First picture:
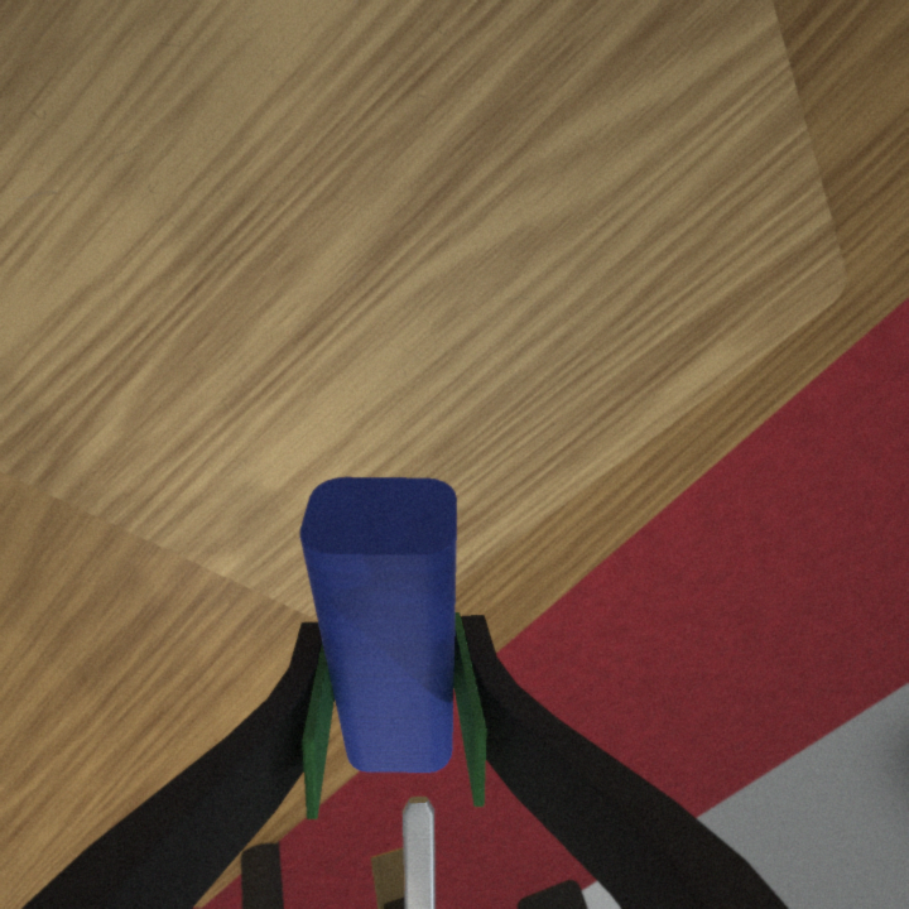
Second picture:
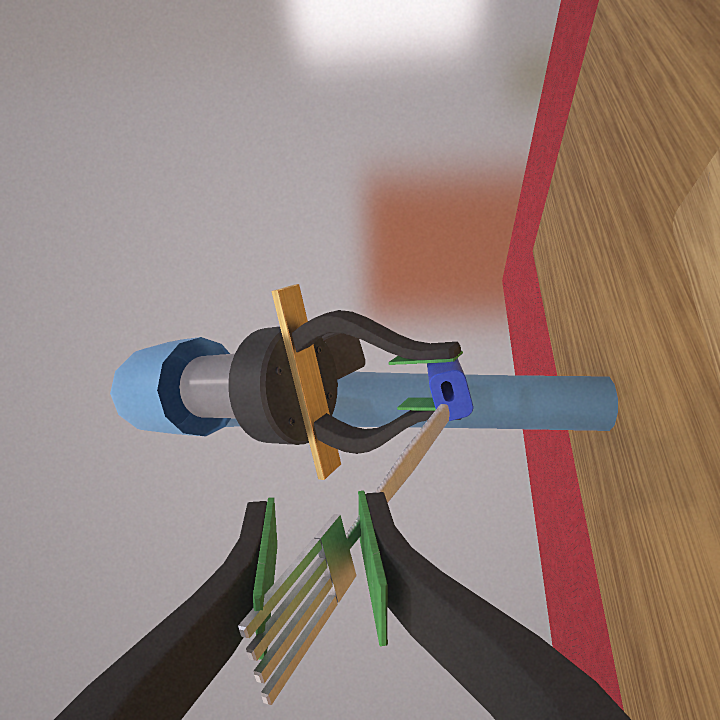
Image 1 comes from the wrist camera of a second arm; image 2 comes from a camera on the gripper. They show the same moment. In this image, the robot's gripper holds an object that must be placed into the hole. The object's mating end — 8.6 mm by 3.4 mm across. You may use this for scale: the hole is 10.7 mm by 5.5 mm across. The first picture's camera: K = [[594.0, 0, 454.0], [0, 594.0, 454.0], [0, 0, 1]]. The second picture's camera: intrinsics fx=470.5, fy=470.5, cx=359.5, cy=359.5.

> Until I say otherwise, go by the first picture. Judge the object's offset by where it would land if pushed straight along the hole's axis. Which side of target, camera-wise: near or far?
Near.

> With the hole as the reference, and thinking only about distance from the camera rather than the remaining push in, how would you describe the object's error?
Closer to the camera than the target

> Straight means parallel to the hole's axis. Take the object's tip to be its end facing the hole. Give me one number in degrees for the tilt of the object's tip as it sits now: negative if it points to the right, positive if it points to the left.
-2°

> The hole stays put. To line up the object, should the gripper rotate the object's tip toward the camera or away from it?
Rotate the tip 21° toward the camera.

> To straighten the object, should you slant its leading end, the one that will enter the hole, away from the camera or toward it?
toward
